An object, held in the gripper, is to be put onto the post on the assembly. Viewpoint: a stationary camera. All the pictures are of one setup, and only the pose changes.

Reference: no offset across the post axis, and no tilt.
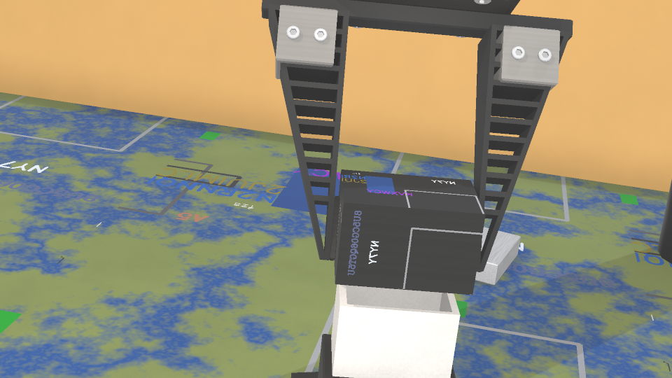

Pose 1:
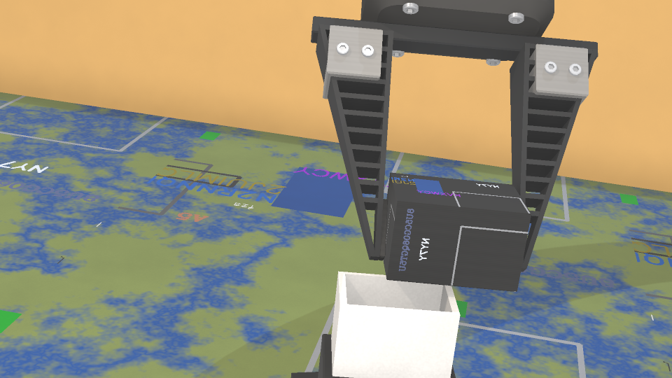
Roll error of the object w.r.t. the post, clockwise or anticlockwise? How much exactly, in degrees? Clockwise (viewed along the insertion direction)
0.0°
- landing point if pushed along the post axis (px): (444, 278)

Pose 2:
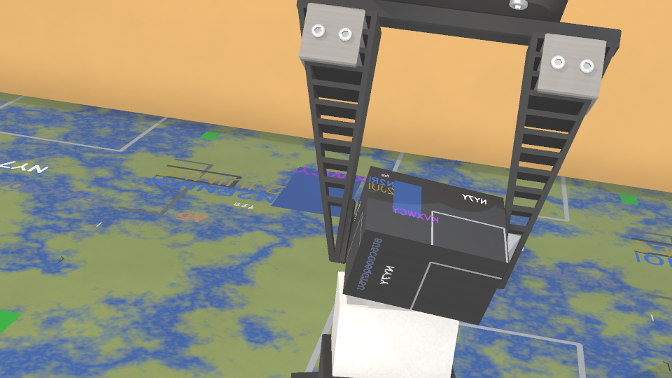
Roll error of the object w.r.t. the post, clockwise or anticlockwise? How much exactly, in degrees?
2.6° clockwise
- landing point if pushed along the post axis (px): (407, 304)
